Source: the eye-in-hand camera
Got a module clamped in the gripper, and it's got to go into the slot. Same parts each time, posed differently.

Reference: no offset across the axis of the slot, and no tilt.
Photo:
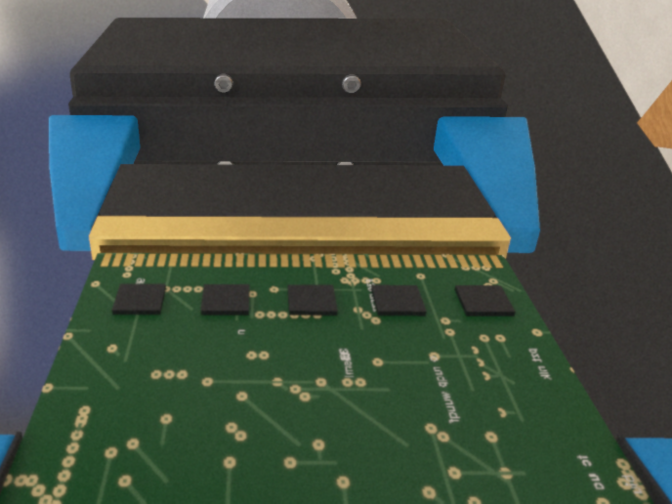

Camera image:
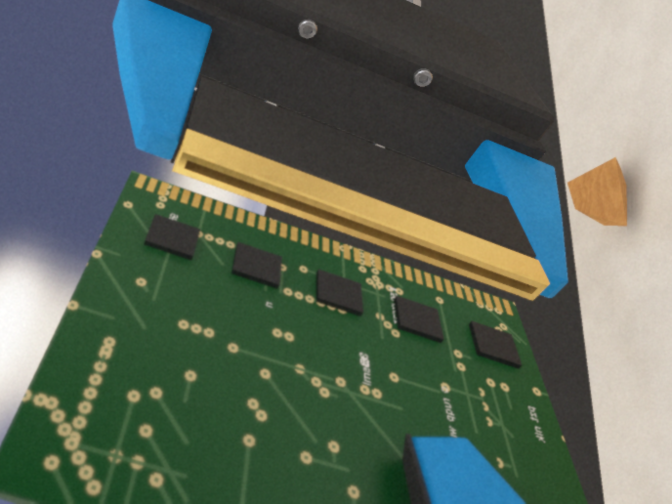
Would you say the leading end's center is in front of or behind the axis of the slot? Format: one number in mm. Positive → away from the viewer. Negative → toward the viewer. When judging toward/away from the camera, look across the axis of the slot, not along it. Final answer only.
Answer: -4.0
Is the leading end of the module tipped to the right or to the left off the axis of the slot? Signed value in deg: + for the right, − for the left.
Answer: 2.3
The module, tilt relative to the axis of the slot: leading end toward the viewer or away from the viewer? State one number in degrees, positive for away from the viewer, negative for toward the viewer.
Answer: 1.4
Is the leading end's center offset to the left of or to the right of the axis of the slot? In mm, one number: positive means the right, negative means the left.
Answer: -7.8
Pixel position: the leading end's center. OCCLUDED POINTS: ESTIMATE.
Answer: [328, 241]
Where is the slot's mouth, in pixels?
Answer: [370, 231]
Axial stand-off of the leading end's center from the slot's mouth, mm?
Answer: 6.0 mm

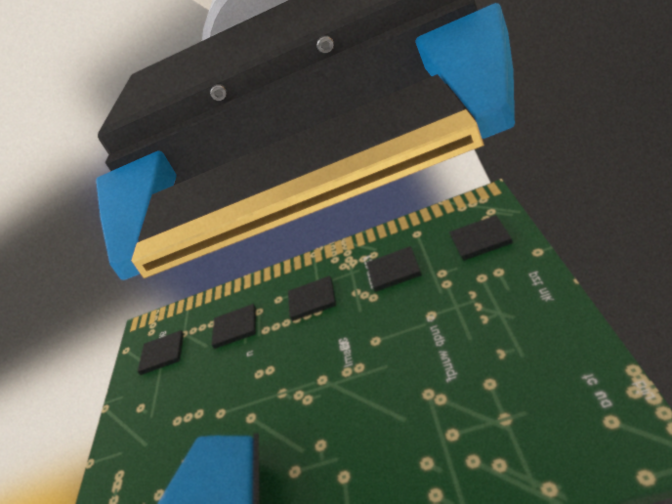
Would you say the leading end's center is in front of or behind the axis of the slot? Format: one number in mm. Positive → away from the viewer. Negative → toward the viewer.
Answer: 0.0
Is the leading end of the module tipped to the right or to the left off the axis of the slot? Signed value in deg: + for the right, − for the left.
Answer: 0.0
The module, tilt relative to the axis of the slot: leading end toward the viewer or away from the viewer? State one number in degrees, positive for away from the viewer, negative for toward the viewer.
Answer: 0.0
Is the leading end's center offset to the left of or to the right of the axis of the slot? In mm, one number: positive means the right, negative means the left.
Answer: -0.1
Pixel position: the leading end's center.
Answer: [303, 256]
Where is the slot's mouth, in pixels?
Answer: [298, 207]
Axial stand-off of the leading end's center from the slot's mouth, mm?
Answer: 17.0 mm

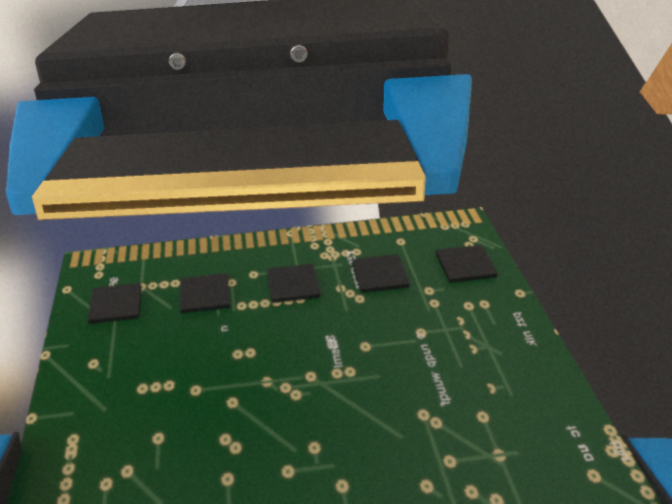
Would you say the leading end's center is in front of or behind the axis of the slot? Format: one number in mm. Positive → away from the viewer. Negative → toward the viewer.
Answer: -2.0
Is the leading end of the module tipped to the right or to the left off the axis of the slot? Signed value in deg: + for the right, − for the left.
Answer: -7.8
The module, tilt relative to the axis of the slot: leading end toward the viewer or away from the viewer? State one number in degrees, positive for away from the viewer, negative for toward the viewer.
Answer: -9.4
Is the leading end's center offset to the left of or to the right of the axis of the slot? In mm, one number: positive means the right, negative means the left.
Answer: 9.8
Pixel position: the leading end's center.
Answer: [276, 231]
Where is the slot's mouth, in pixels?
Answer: [226, 200]
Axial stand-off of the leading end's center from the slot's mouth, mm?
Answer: 12.9 mm

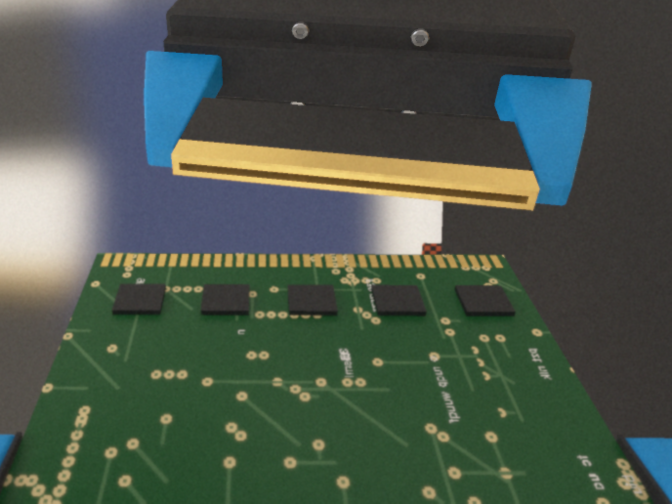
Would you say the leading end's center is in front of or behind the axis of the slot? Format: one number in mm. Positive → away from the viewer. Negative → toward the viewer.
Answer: 0.7
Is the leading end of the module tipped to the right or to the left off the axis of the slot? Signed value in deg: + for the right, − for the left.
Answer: -9.7
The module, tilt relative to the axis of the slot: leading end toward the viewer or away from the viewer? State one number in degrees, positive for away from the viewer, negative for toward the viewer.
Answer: 6.1
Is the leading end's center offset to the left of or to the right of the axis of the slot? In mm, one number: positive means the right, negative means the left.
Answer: -7.0
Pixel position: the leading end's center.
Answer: [299, 256]
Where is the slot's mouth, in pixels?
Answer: [345, 182]
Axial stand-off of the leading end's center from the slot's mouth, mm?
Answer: 24.5 mm

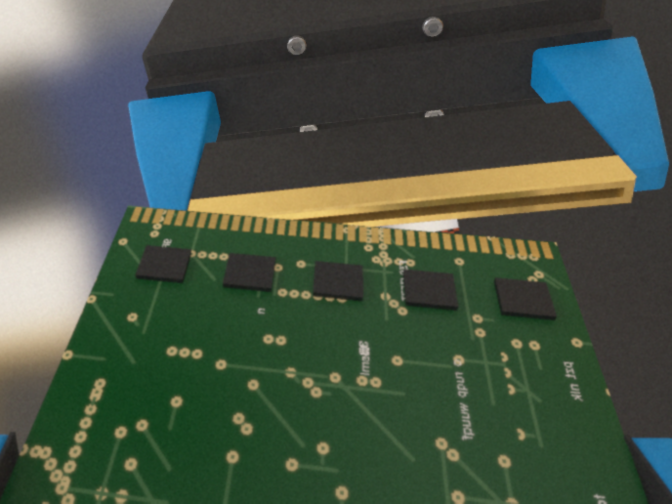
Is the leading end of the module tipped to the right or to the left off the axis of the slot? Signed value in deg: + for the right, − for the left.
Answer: 5.8
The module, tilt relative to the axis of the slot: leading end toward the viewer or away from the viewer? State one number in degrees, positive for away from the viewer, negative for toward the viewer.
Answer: -5.9
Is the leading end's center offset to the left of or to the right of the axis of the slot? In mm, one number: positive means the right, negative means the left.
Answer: -11.9
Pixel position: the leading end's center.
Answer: [333, 225]
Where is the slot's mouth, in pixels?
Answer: [400, 213]
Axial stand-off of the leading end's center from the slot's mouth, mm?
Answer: 3.0 mm

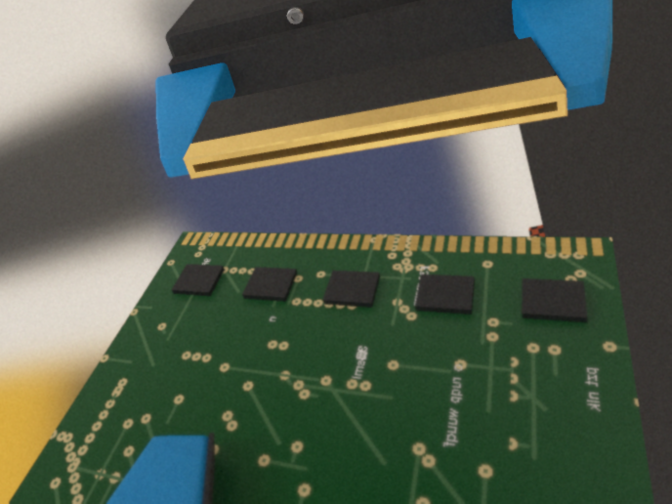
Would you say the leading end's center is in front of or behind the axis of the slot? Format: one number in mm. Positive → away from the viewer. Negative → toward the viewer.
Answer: 5.0
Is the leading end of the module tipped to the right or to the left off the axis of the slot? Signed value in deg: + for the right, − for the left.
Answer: 11.3
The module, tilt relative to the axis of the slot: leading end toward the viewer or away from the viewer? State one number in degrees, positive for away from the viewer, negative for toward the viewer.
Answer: -4.8
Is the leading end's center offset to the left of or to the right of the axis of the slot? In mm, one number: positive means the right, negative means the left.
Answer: 0.9
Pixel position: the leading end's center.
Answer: [364, 236]
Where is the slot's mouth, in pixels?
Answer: [360, 140]
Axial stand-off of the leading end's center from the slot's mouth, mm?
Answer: 25.1 mm

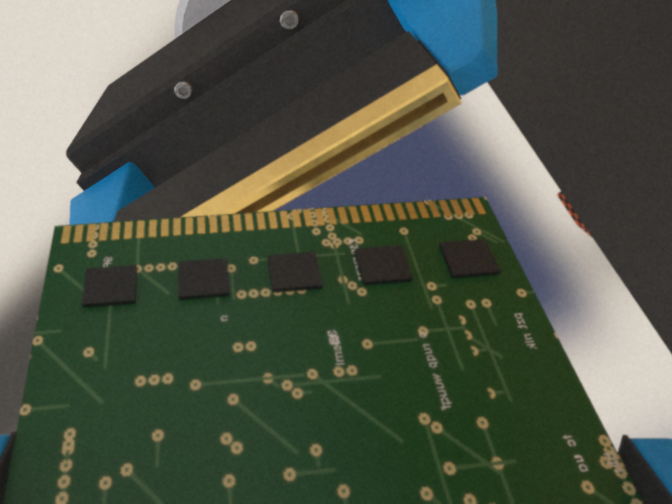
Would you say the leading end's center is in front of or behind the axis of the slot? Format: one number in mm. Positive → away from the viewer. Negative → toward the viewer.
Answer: -1.6
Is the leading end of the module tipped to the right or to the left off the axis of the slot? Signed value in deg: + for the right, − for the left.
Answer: -5.6
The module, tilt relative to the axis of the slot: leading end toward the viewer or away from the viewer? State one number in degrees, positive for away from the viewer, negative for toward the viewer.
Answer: -16.7
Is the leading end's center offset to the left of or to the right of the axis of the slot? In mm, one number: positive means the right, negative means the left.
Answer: 3.1
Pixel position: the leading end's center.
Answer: [276, 212]
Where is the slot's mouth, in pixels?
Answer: [258, 204]
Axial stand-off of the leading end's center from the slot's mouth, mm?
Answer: 5.2 mm
